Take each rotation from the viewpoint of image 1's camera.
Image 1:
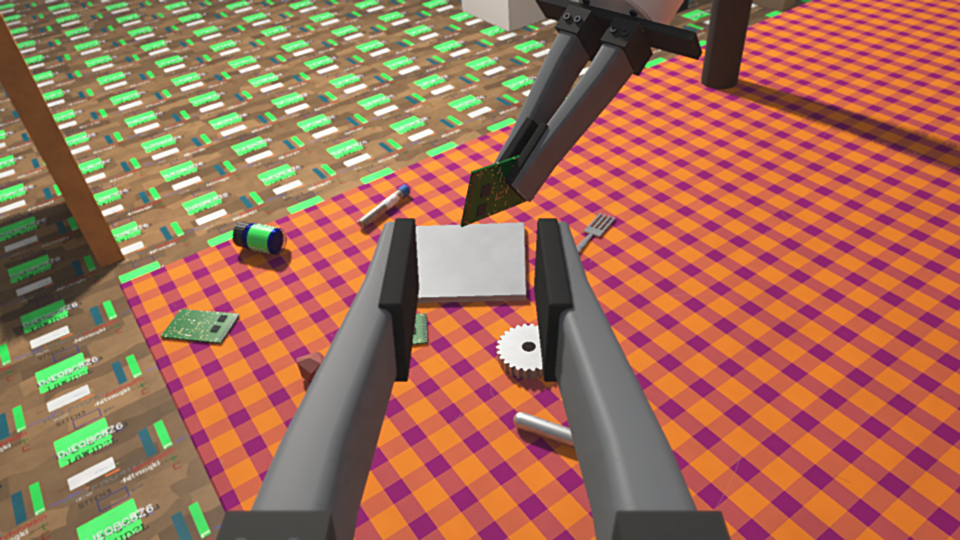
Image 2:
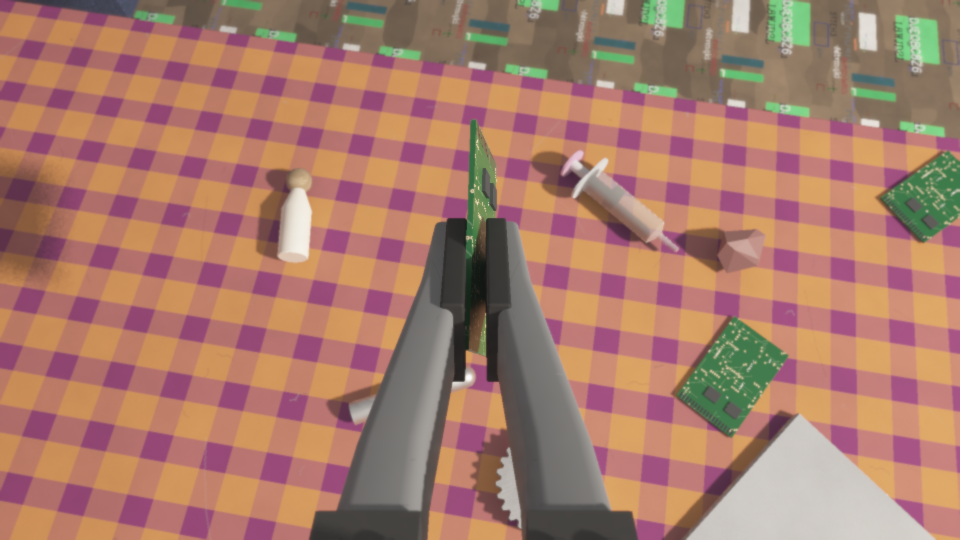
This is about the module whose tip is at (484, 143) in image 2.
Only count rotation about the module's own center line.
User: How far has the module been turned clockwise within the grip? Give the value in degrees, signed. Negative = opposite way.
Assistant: 10
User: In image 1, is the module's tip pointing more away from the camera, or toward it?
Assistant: Toward
